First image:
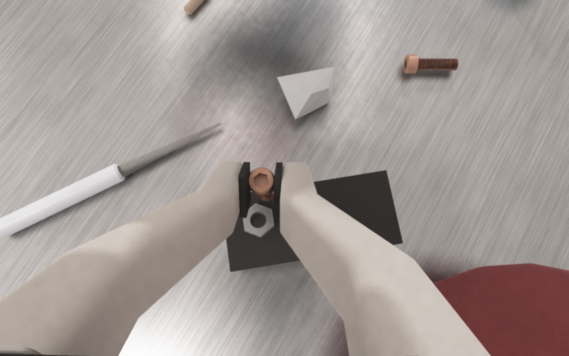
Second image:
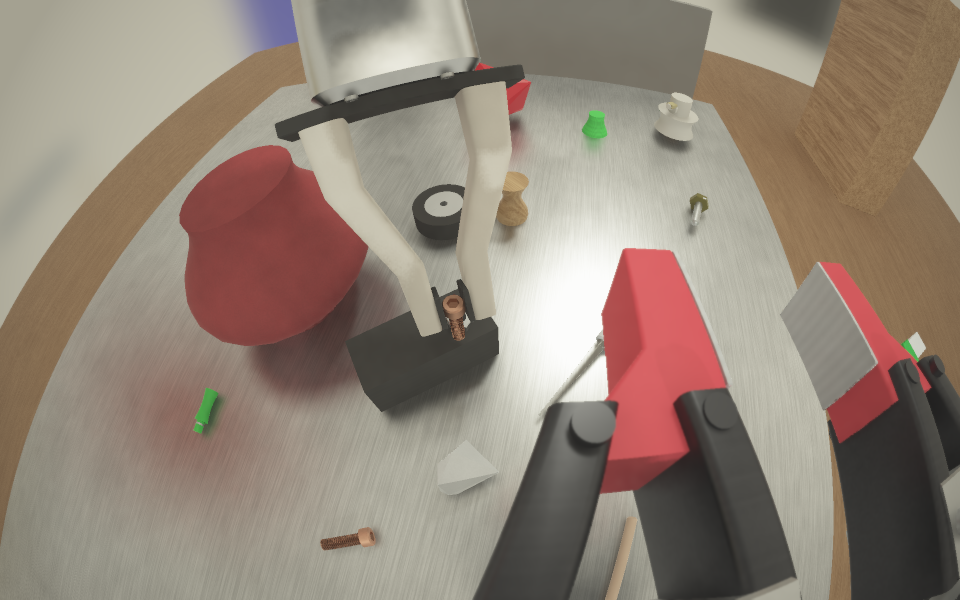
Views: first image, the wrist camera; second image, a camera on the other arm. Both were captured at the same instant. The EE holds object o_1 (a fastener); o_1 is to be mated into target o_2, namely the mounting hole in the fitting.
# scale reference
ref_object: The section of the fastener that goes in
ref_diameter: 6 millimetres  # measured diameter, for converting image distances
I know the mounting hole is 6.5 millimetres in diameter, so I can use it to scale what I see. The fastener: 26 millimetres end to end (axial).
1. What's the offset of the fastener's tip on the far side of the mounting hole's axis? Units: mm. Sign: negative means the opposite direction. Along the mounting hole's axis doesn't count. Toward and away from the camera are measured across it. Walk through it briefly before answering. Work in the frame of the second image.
Lower end at [458, 335], mounting hole at [459, 316]
Gap along the axis ≈ 1.2 mm
Pushed straight in, it lands at [459, 336]
Its miss has a component of 19.4 px toward the camera
Scale that way ≈ 1.81 px/mm
Offset = 19.4 / 1.81 = 10.7 mm
=> -10.7
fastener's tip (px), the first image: [266, 193]
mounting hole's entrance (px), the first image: [258, 220]
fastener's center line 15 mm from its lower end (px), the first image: [263, 186]
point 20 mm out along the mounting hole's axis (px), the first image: [253, 213]
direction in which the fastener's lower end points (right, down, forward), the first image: [0.03, 0.22, 0.98]
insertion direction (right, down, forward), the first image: [0.02, 0.22, 0.98]
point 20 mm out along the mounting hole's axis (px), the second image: [454, 292]
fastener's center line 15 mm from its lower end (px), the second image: [455, 317]
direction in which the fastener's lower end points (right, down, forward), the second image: [0.05, 0.58, 0.81]
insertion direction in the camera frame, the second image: [0.06, 0.58, 0.81]
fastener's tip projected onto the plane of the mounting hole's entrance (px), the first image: [266, 194]
